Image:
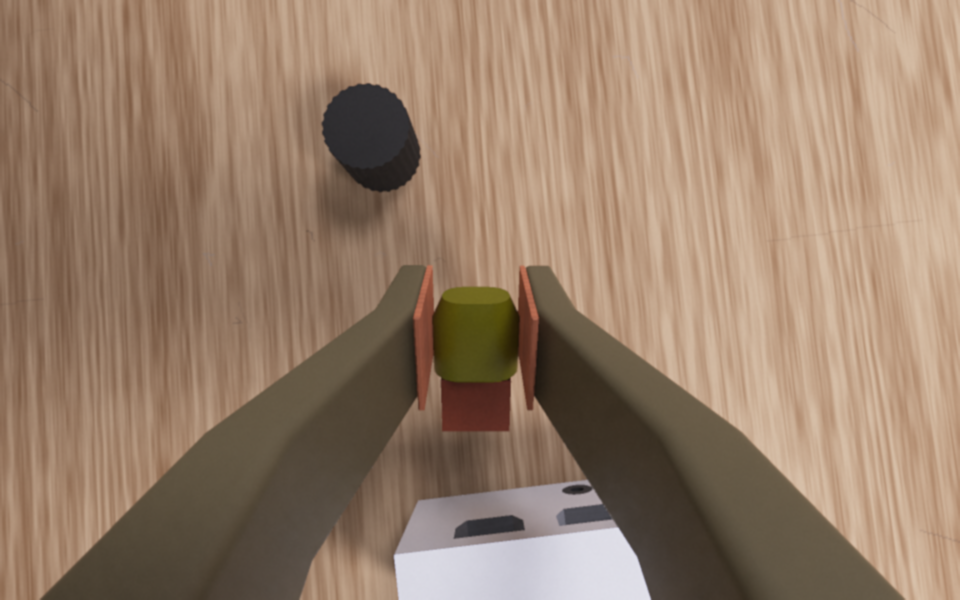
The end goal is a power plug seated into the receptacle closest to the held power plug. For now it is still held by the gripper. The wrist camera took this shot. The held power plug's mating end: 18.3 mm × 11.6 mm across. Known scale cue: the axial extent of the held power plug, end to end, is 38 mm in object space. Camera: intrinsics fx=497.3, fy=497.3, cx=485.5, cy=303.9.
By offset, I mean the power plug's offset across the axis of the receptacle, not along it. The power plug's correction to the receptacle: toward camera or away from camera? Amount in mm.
Toward camera, 3 mm.

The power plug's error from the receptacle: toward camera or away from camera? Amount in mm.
Away from camera, 3 mm.

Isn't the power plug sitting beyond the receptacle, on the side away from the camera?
Yes

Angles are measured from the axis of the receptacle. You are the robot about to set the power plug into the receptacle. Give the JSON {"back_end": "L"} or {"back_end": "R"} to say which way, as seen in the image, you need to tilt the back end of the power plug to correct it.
{"back_end": "L"}

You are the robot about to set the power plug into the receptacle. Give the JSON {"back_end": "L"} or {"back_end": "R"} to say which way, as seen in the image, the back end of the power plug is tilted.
{"back_end": "R"}

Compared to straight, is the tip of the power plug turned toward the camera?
No

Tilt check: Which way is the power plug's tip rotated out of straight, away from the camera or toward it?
The tip is rotated 28° away from the camera.

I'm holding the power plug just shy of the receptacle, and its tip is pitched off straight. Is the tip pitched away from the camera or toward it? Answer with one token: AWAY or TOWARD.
AWAY
